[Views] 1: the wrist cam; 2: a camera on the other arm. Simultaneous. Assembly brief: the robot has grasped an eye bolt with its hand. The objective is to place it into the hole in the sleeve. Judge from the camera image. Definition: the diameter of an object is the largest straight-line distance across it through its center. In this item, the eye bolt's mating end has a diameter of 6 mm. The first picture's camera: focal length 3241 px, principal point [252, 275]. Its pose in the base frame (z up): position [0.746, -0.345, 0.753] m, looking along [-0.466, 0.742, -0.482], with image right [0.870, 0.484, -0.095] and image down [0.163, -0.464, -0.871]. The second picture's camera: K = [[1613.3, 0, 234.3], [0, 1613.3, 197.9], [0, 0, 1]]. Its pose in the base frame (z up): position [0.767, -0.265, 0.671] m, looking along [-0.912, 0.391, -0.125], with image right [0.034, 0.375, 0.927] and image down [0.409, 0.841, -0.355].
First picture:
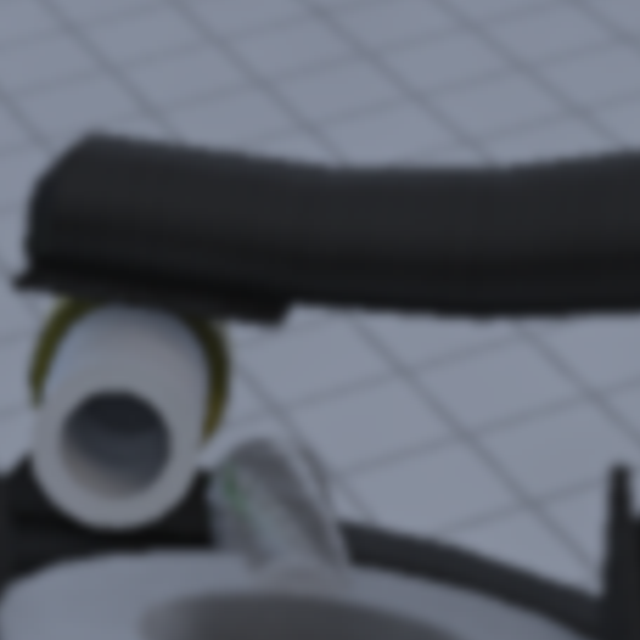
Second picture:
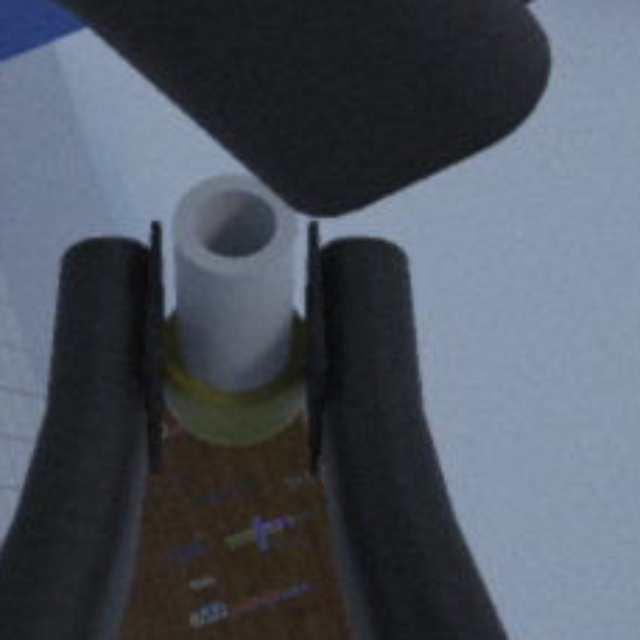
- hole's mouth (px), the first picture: [115, 444]
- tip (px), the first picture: [266, 490]
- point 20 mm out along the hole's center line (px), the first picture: [93, 536]
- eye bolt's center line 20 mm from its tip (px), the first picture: [290, 603]
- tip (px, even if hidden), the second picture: [307, 103]
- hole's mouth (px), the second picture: [234, 223]
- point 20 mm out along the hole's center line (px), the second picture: [234, 48]
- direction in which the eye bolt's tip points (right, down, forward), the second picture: [-0.01, 0.56, 0.83]
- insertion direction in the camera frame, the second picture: [0.00, 0.61, 0.79]
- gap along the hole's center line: 24.0 mm
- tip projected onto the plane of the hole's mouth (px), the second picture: [296, 314]
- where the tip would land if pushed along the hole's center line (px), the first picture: [270, 385]

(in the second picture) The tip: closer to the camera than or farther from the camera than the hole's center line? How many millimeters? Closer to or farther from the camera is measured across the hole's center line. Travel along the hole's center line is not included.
closer, 8.3 mm

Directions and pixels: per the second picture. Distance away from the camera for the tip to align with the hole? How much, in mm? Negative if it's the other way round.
8.3

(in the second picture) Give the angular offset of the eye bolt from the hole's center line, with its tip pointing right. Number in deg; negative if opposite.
-1
